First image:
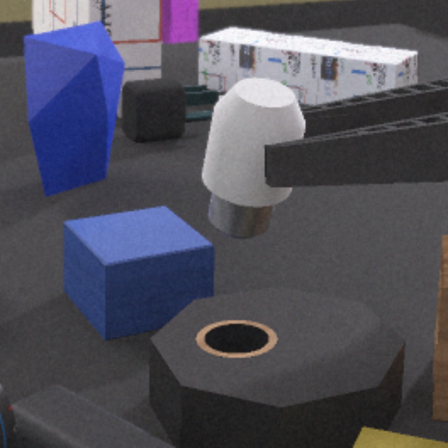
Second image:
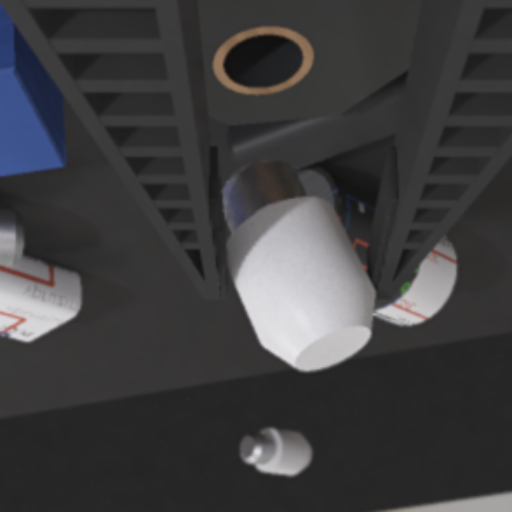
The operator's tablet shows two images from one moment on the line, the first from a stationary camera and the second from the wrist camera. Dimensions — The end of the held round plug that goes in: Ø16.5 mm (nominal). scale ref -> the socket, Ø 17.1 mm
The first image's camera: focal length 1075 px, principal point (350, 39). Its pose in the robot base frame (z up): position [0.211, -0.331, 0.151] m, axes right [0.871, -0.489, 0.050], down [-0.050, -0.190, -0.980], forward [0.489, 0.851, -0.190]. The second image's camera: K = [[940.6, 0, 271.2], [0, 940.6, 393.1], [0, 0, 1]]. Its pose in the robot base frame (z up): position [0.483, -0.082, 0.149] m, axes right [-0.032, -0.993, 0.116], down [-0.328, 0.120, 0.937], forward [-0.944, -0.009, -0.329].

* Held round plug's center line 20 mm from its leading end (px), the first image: (251, 160)
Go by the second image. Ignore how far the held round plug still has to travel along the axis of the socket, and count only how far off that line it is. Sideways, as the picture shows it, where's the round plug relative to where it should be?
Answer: Too far left
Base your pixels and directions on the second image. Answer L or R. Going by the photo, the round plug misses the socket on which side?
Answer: L
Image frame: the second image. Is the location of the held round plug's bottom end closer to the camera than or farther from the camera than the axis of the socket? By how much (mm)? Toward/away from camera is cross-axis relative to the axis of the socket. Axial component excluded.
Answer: 1.8 mm closer
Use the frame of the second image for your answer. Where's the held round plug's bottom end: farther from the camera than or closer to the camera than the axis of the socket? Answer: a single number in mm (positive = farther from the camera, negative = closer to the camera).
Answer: -1.8
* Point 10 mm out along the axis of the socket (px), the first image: (238, 302)
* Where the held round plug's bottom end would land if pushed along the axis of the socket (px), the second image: (238, 59)
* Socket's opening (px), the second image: (263, 62)
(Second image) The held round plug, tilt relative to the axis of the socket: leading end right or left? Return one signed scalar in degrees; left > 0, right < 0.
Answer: +15
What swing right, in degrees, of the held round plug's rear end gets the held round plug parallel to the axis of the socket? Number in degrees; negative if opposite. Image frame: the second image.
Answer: -15
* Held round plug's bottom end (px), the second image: (253, 179)
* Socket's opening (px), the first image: (236, 338)
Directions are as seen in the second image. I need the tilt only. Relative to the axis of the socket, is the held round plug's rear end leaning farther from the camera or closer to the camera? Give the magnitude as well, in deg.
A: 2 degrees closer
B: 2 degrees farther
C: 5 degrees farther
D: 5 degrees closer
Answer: A
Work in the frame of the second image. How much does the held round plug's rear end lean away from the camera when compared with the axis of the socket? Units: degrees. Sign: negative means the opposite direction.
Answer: -2
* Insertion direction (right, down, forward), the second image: [-0.12, -0.94, 0.33]
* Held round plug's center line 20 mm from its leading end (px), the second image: (291, 261)
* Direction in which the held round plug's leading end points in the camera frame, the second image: [-0.37, -0.86, 0.35]
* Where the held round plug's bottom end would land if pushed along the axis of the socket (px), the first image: (234, 328)
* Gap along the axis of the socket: 29.0 mm
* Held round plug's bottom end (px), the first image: (238, 225)
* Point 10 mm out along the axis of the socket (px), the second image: (268, 101)
